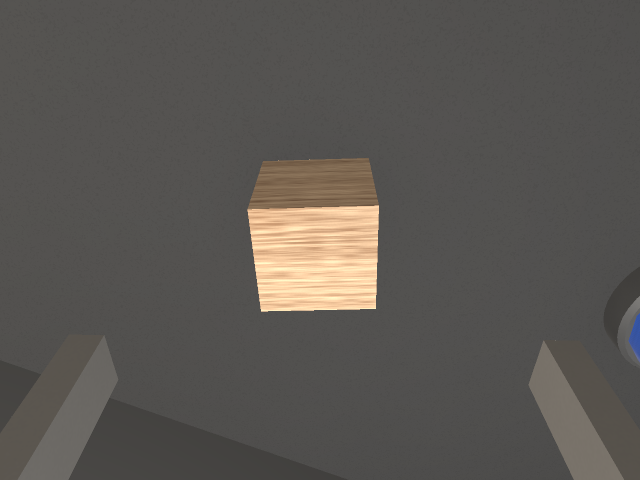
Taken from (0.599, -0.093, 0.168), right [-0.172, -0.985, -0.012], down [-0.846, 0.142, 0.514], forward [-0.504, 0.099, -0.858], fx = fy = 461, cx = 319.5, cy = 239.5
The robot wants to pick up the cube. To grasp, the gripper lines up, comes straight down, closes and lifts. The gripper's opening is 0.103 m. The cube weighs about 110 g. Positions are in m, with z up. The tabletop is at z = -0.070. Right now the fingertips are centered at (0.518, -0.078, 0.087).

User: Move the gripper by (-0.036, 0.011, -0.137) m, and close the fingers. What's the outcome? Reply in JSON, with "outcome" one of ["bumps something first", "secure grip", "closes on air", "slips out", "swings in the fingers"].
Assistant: {"outcome": "secure grip"}

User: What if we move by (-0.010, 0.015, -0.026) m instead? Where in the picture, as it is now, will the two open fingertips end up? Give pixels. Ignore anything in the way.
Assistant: (113, 324) and (450, 328)

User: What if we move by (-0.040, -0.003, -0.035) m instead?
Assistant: (205, 367) and (498, 370)

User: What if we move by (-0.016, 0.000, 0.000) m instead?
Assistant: (135, 401) and (531, 406)

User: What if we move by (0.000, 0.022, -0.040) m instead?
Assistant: (97, 274) and (416, 277)

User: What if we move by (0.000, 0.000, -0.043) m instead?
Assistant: (165, 260) and (483, 263)

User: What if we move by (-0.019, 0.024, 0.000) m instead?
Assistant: (57, 419) and (439, 424)
